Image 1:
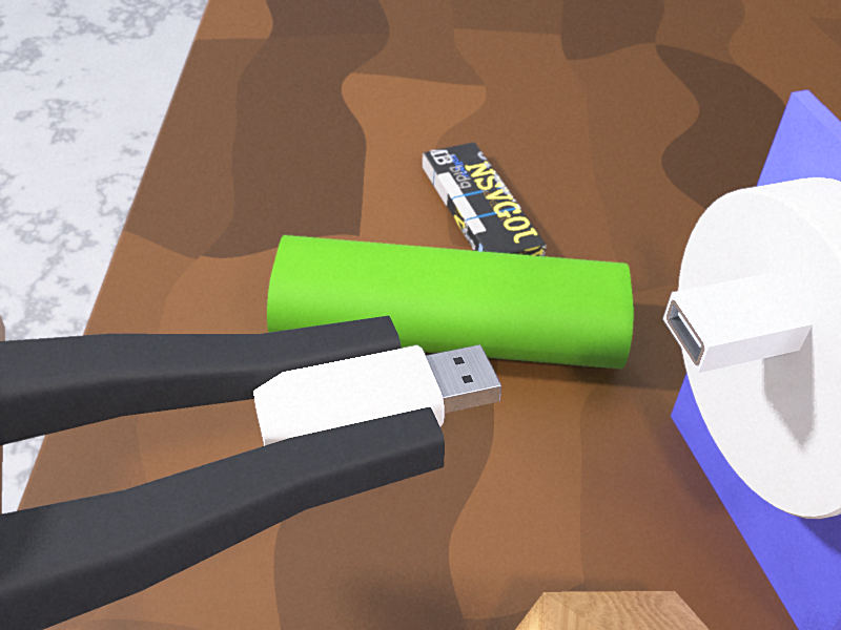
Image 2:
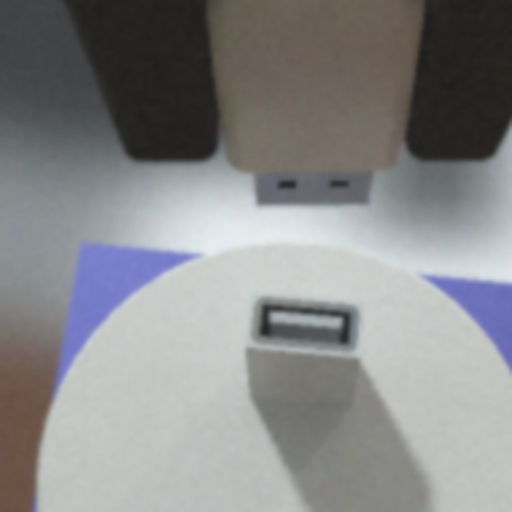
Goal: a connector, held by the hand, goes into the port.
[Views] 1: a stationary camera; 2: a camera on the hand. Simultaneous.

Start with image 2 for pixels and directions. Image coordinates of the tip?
x=312, y=187

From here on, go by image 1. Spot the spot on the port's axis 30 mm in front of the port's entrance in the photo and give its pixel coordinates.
x=549, y=361

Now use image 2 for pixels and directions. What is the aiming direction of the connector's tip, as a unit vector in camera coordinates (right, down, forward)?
[-0.01, 0.39, 0.92]

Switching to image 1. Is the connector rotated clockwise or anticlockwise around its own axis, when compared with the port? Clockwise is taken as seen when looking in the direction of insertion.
Anticlockwise

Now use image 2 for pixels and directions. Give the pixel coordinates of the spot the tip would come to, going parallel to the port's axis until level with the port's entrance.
x=307, y=319

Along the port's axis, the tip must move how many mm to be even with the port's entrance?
42.4 mm

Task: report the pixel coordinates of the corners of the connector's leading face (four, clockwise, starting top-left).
x=256, y=168, x=369, y=167, x=370, y=205, x=256, y=207

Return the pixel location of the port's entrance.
x=305, y=324

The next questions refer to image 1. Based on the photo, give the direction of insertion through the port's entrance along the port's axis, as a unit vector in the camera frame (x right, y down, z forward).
[0.96, -0.19, 0.23]

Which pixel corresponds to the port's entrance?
x=685, y=332

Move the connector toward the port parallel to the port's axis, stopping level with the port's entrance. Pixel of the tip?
x=686, y=330

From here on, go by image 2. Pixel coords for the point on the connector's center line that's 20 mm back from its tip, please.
x=313, y=97

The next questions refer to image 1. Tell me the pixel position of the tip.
x=490, y=372

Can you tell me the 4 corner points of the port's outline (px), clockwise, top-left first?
x=673, y=303, x=702, y=346, x=696, y=362, x=668, y=319

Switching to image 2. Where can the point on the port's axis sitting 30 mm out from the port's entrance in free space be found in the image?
x=308, y=238

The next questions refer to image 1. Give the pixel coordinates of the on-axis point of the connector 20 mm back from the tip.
x=390, y=393
